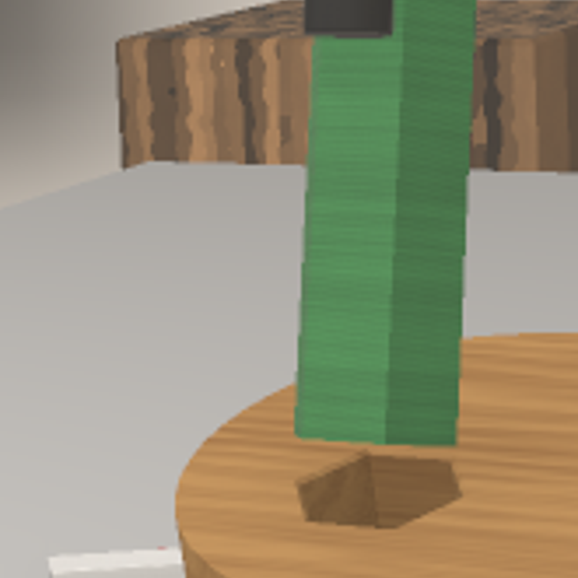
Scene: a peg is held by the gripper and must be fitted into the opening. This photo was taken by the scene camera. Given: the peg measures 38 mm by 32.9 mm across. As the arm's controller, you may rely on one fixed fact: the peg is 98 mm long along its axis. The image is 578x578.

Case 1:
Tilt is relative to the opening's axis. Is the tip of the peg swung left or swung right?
It's swung left.
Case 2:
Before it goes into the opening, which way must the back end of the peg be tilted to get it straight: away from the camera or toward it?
The back end must be tilted 23° toward the camera.
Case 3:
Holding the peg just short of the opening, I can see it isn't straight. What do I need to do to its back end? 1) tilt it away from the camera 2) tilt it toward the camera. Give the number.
2
